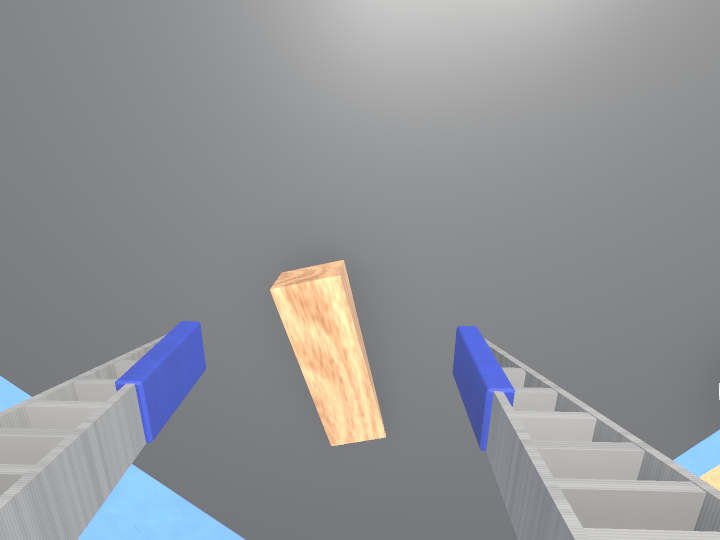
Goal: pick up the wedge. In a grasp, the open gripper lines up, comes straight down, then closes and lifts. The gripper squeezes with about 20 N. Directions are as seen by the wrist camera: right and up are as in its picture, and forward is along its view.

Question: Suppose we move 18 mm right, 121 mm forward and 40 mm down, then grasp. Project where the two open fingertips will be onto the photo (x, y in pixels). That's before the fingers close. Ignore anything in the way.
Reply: (321, 375) and (433, 377)

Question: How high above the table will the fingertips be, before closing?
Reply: 9 mm

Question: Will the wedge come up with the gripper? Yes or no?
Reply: No
